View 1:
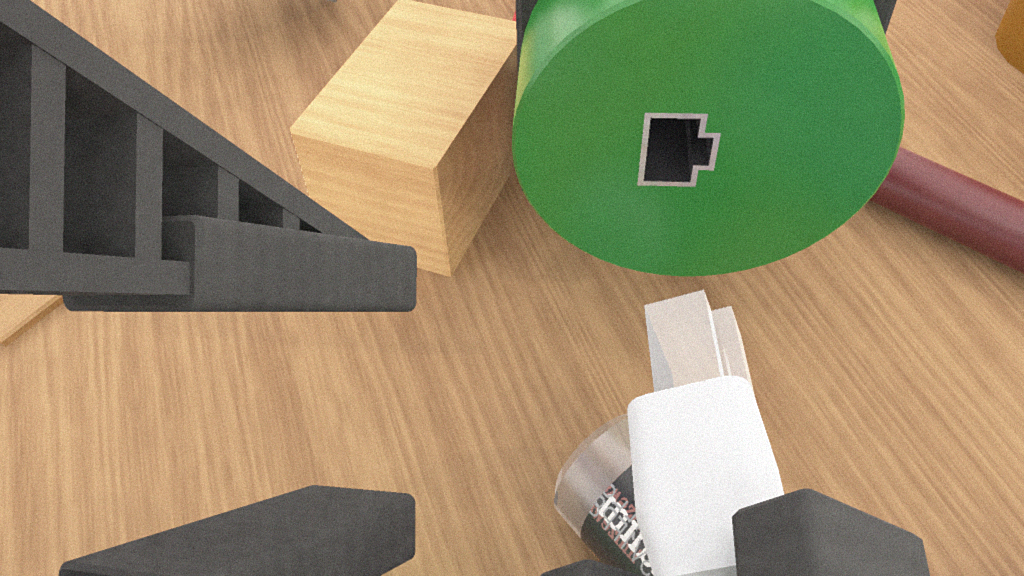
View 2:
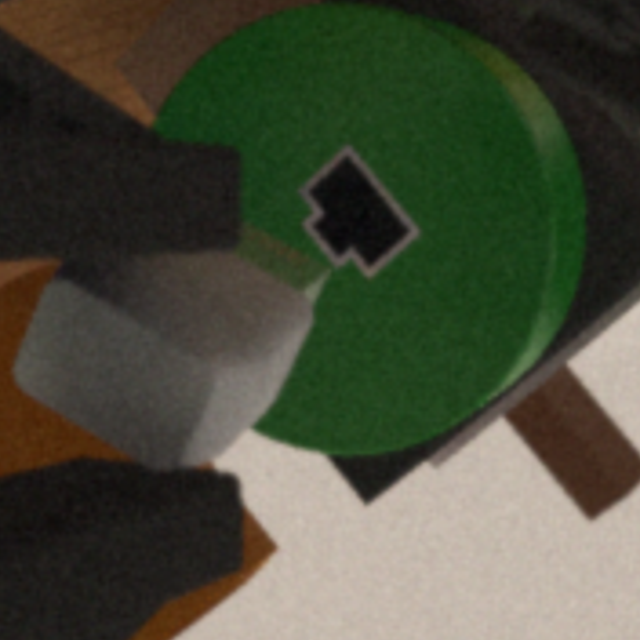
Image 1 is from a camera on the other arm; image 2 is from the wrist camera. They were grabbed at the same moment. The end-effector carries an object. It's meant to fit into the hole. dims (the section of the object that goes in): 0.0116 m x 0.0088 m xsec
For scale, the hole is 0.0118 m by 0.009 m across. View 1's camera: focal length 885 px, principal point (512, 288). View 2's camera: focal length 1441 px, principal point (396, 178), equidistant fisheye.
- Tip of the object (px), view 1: (687, 332)
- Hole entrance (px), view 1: (671, 150)
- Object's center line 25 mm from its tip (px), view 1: (718, 523)
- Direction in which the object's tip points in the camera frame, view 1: [0.03, -0.66, 0.75]
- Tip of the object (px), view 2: (262, 267)
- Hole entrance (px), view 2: (358, 211)
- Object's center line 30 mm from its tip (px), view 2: (131, 362)
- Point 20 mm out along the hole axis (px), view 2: (294, 222)
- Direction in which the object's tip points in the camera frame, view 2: [0.24, -0.18, 0.95]
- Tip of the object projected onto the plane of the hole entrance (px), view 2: (383, 238)
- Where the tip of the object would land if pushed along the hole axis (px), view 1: (672, 126)

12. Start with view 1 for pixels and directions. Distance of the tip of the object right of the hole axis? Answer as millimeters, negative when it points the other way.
0.5

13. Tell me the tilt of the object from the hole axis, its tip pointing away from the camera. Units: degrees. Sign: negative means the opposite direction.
8

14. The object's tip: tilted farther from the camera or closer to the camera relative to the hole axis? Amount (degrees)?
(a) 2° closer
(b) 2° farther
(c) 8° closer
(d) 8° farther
d

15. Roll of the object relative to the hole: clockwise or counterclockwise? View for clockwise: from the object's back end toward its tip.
Counterclockwise

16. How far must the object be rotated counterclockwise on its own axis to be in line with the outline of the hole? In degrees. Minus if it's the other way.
-21

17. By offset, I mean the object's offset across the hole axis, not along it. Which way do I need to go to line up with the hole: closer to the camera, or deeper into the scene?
Deeper into the scene.

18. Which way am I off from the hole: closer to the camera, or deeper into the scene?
Closer to the camera.

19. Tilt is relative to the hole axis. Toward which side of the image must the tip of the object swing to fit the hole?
Right

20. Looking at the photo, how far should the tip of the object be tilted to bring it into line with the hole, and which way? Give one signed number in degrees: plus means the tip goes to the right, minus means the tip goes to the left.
4°
